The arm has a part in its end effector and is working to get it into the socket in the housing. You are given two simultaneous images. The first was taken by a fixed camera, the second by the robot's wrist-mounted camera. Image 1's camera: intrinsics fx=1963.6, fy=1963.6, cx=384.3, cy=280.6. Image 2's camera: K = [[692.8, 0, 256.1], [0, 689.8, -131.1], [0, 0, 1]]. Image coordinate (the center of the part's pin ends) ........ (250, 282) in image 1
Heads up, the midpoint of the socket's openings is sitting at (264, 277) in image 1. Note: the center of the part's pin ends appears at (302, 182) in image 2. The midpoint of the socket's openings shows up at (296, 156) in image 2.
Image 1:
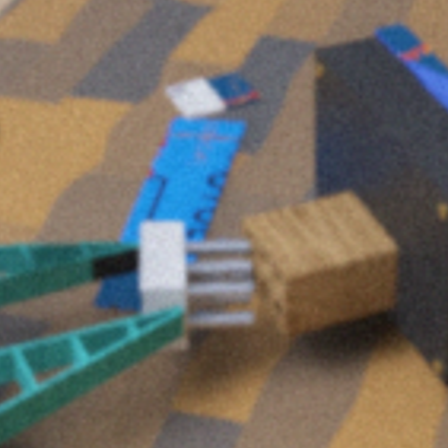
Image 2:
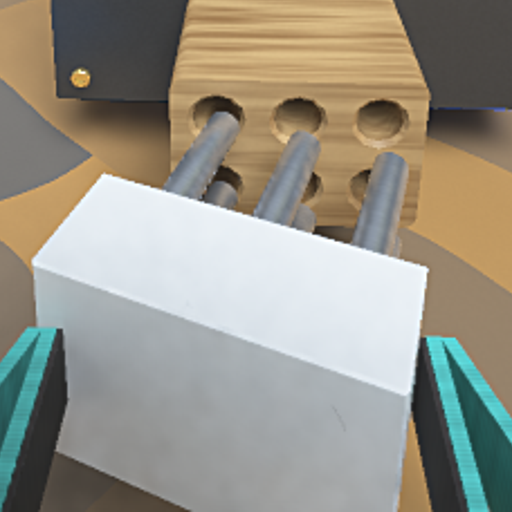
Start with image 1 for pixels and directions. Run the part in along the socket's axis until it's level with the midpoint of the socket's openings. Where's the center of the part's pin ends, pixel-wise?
(264, 278)

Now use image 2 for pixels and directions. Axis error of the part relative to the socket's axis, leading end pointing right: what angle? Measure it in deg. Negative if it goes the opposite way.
19

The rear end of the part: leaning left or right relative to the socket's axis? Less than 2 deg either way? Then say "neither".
left

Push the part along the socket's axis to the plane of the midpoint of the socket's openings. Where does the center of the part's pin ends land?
(300, 157)

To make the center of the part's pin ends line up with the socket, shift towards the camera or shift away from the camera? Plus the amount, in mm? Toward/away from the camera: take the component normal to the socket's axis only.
towards, 0.3 mm

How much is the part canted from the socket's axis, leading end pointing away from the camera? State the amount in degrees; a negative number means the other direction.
3

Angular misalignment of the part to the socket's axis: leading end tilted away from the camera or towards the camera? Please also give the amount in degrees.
away, 3 deg

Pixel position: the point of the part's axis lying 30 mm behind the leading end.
(222, 374)

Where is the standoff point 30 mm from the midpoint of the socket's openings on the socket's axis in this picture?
(311, 348)

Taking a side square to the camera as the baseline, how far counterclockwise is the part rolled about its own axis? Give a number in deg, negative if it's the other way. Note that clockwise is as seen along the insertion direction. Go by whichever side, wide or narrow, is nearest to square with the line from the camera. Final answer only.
16

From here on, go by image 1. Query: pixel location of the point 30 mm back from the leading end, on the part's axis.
(159, 285)

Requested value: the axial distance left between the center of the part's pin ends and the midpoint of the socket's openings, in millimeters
5.0 mm

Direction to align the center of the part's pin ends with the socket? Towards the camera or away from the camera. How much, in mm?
away, 0.3 mm
